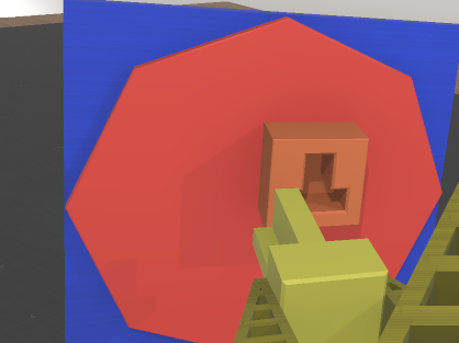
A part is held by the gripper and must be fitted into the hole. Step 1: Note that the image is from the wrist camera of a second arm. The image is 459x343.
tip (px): [284, 215]
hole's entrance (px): [318, 184]
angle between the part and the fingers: 0°
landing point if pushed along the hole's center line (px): [277, 199]
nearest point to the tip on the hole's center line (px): [327, 199]
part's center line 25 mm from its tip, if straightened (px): [297, 245]

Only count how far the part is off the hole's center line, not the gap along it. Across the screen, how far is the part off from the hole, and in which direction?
18 mm to the left

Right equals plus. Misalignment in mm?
-18 mm
